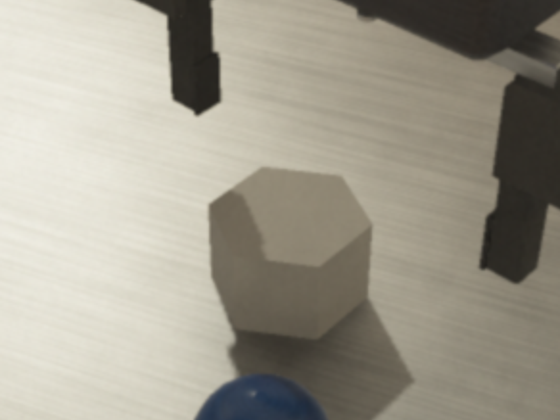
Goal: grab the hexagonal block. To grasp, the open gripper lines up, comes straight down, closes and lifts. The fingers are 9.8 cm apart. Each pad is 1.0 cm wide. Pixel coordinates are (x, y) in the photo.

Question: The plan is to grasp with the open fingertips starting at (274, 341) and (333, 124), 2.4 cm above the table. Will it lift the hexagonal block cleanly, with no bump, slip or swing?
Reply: Yes.
